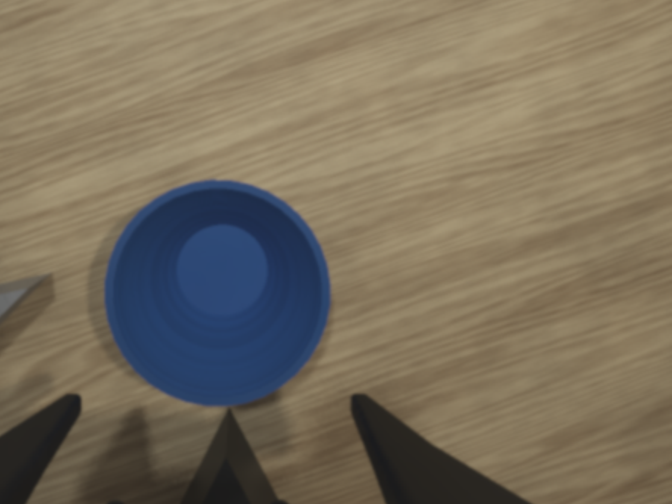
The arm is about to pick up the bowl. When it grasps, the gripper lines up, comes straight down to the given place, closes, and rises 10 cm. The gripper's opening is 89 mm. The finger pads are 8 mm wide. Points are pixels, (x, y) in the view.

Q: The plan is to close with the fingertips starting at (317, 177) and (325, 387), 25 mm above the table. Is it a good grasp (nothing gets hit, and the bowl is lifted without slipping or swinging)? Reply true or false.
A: false
